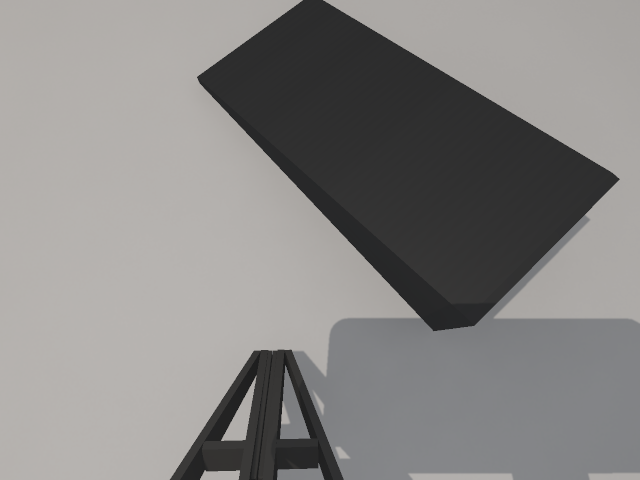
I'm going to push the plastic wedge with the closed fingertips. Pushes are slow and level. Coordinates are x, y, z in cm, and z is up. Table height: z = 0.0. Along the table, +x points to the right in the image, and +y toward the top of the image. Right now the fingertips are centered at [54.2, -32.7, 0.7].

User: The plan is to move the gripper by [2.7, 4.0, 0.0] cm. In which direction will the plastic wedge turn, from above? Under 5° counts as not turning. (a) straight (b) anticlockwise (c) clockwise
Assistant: a

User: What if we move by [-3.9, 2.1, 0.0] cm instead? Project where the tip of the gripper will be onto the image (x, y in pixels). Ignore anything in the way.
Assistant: [117, 270]
